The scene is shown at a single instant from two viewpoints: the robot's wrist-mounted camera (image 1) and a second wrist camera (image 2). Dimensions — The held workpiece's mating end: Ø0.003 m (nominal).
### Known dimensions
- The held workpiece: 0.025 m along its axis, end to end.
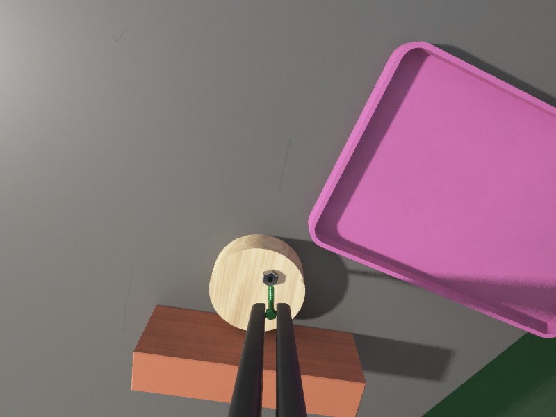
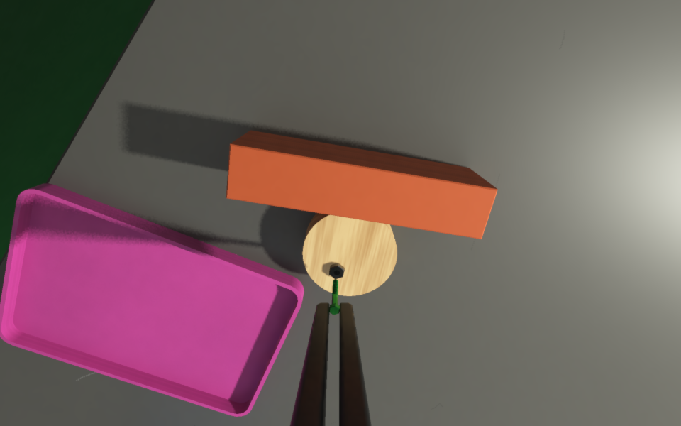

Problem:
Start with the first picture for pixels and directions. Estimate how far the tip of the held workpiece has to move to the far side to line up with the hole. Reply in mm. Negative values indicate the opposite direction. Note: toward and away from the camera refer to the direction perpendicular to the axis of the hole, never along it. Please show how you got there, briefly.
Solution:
The first picture: tip at (271, 287), hole at (270, 279)
The second picture: tip at (335, 281), hole at (336, 272)
Let g be the gap along the axis, d the offset away from the first picture's camera, and s the offset to the right in the first picture
s ≈ 0.5 mm
In the first picture it looks 3.9 mm out along the axis: 0.51 g + 0.86 d = 3.9
In the second picture it looks 4.5 mm out along the axis: 0.49 g - 0.87 d - 0.01 s = 4.5
Solving: g = 8.4 mm, d = -0.4 mm
=> 0.4

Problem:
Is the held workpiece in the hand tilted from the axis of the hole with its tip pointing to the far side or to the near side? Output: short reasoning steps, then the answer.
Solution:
If it were straight, the held workpiece would be seen about 31° from end-on
It's seen about 29° from end-on
Its back end leans 31 - 29 = 2° to the near side, so its tip points to the far side
=> far side
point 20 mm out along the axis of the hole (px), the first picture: (269, 301)
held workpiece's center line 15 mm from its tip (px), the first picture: (270, 303)
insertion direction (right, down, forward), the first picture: [0.00, -0.35, 0.94]
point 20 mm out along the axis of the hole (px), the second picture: (336, 292)
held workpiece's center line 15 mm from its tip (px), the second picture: (334, 298)
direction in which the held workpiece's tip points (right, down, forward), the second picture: [0.01, -0.38, 0.92]
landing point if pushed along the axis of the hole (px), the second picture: (335, 273)
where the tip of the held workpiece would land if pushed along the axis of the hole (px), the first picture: (271, 279)
